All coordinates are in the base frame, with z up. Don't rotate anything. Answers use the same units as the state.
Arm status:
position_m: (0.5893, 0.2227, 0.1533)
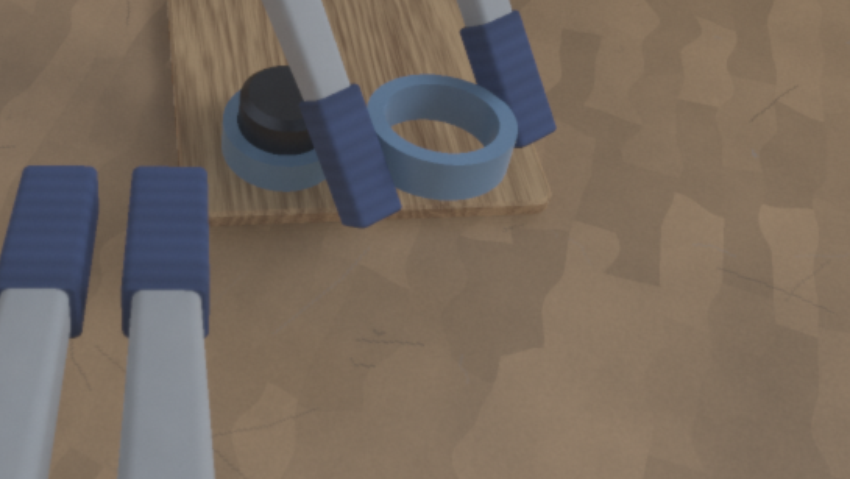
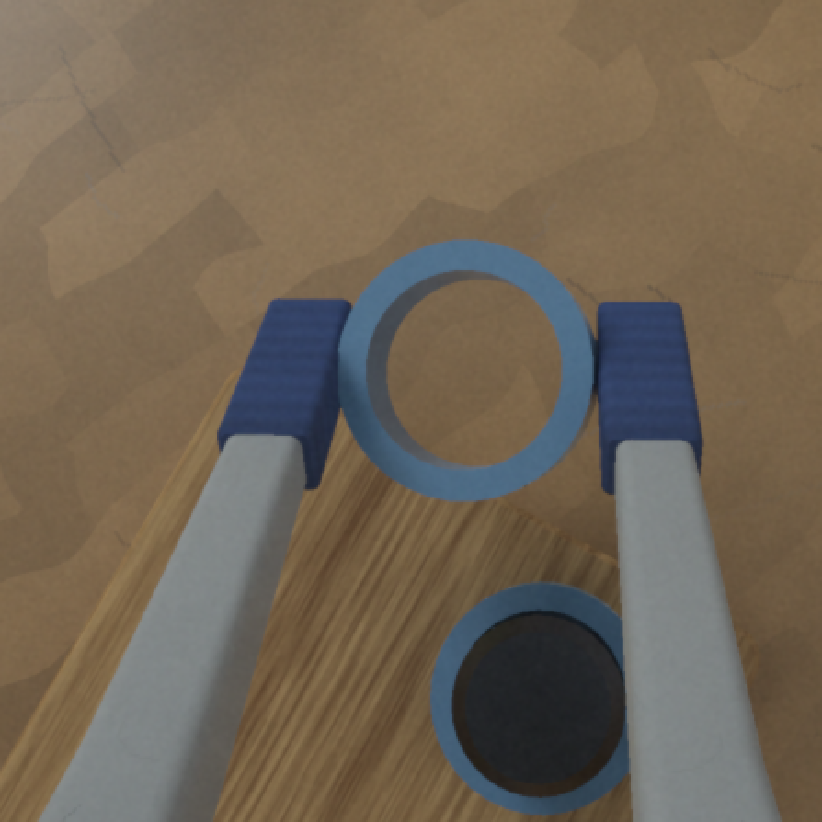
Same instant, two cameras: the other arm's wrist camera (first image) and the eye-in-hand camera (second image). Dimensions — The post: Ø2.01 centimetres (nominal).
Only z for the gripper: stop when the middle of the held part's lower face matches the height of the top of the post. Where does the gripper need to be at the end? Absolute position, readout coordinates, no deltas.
(0.5893, 0.2227, 0.1415)
